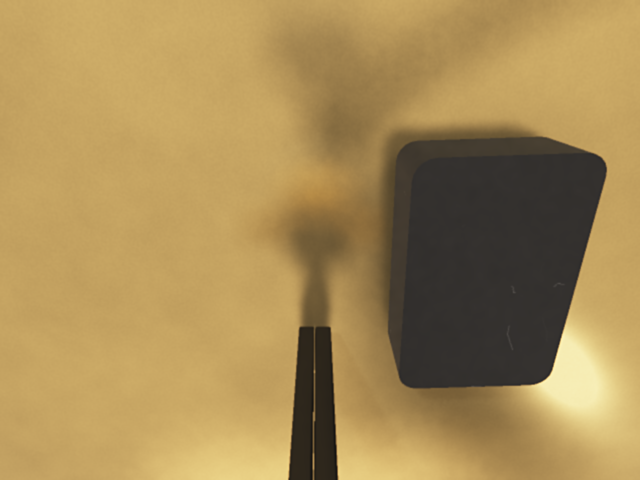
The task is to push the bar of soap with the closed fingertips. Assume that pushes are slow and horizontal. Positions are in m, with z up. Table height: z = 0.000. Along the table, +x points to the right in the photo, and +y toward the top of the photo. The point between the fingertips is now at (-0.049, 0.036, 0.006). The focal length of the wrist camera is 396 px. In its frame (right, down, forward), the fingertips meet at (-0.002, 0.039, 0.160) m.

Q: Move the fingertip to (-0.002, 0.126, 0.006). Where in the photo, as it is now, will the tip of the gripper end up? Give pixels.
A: (466, 103)

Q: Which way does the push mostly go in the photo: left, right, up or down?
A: up

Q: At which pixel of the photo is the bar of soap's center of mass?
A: (476, 268)

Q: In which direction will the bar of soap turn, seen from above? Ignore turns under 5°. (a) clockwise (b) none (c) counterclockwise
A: a

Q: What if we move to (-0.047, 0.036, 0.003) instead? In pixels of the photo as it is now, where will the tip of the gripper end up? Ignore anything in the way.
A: (321, 331)

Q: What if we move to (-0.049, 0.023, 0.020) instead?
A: (314, 388)

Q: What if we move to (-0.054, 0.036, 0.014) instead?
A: (301, 349)
